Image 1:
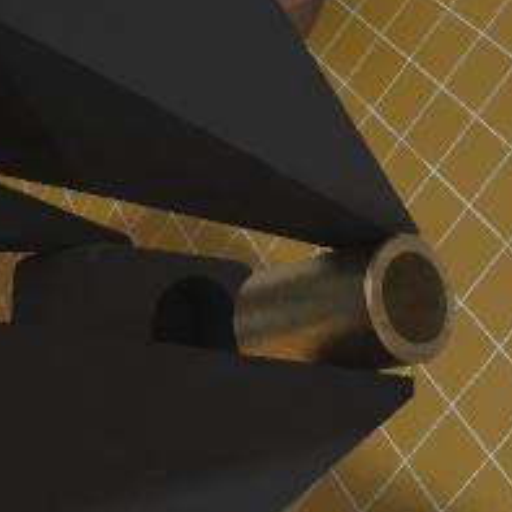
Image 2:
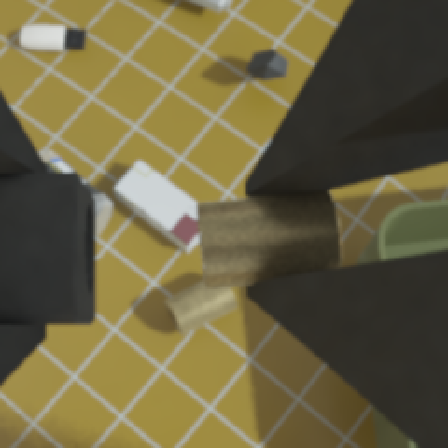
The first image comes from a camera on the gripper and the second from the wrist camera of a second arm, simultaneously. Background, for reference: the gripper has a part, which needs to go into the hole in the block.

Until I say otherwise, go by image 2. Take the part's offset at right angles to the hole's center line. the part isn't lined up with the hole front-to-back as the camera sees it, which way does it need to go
back, away from the camera

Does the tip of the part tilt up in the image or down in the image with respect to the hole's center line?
down
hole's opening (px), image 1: [197, 331]
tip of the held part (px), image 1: [279, 325]
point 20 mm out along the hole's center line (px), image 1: [271, 328]
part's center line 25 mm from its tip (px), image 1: [391, 302]
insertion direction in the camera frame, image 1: [-0.71, -0.02, 0.70]
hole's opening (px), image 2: [90, 248]
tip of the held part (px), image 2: [200, 246]
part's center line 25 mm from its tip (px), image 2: [312, 234]
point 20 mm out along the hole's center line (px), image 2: [179, 248]
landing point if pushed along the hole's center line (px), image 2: [89, 247]
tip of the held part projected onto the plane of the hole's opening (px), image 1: [187, 329]
